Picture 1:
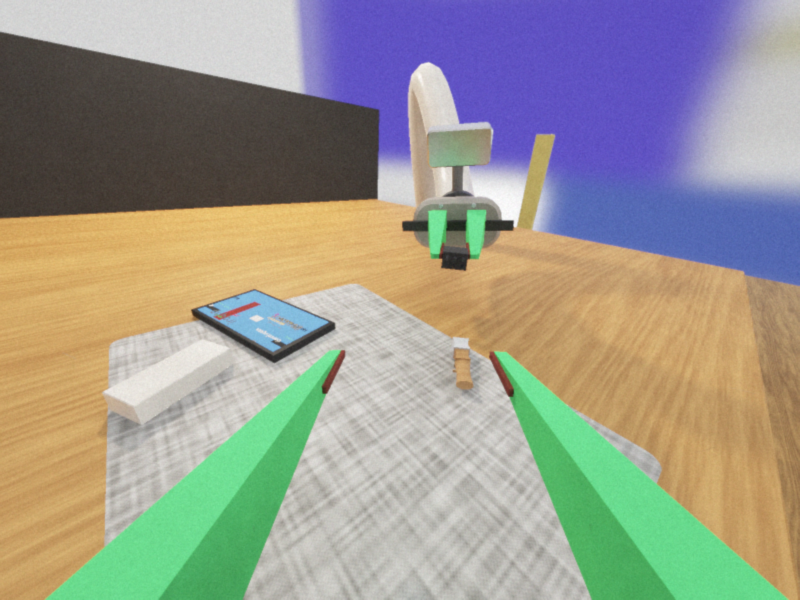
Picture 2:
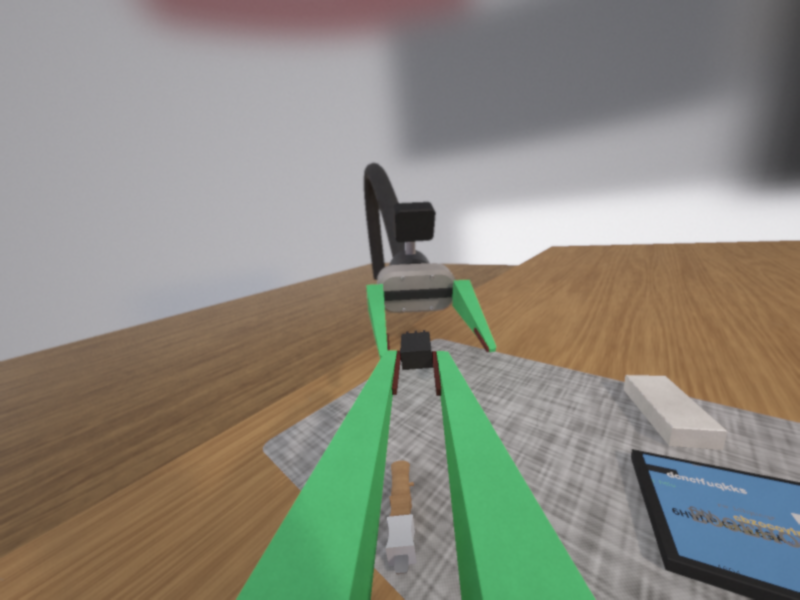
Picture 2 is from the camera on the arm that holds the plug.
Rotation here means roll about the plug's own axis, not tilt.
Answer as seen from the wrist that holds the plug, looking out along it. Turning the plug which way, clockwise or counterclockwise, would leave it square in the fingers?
Clockwise

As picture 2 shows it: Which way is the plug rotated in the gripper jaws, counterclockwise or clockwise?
Counterclockwise
